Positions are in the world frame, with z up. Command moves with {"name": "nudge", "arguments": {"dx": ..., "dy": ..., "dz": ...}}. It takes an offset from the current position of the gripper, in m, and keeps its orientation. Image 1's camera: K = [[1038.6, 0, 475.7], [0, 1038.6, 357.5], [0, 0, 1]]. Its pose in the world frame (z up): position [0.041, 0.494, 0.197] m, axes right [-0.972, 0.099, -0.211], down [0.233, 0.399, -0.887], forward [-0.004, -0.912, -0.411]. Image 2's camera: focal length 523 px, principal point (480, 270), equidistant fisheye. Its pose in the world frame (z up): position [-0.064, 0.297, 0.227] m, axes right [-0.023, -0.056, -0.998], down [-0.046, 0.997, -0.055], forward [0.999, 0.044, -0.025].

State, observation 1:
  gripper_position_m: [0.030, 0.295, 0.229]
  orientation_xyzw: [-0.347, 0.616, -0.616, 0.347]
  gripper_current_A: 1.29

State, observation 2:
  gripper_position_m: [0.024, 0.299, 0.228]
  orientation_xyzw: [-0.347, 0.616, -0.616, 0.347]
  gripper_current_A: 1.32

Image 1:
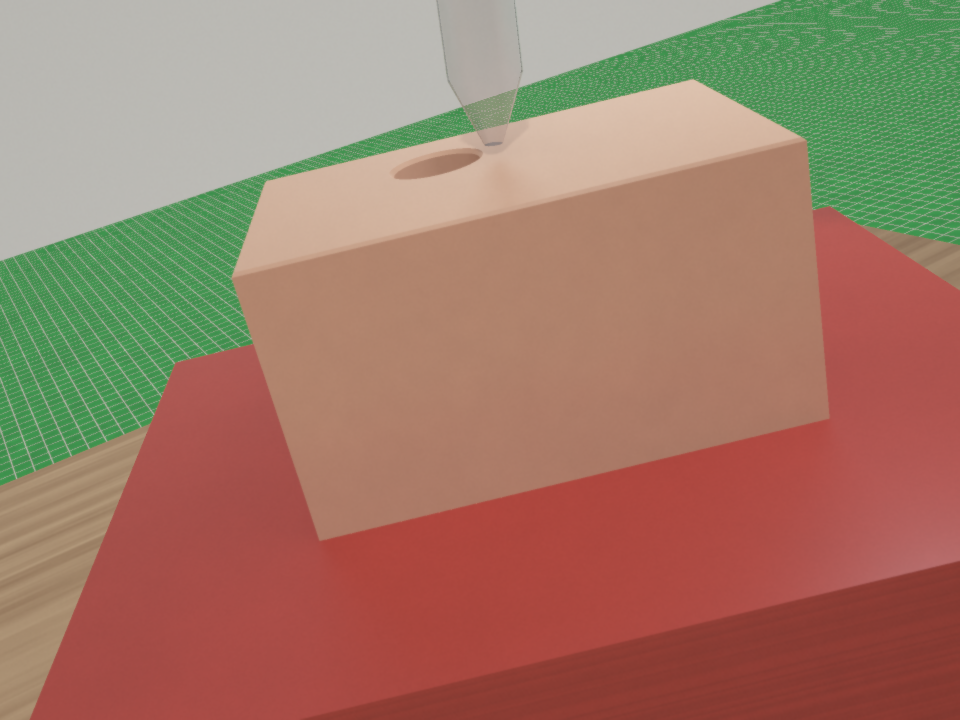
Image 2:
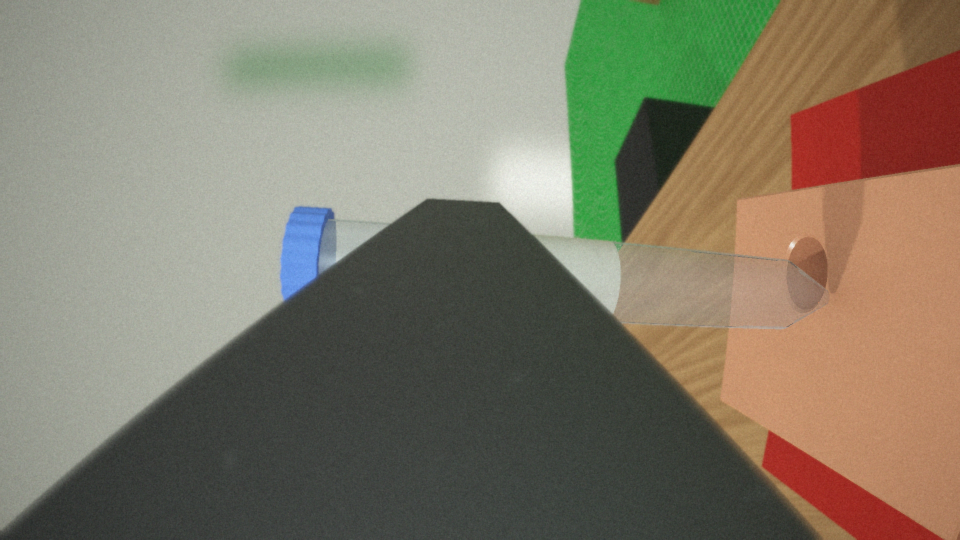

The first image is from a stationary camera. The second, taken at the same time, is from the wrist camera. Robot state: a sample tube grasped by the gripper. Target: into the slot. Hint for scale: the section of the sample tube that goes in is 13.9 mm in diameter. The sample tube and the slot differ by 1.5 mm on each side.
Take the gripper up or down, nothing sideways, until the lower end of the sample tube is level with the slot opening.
{"name": "nudge", "arguments": {"dx": 0.000, "dy": 0.000, "dz": -0.002}}
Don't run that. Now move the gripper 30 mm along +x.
{"name": "nudge", "arguments": {"dx": 0.030, "dy": 0.000, "dz": 0.000}}
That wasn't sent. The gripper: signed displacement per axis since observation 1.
[-0.006, 0.004, -0.001]
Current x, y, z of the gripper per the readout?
[0.024, 0.299, 0.228]
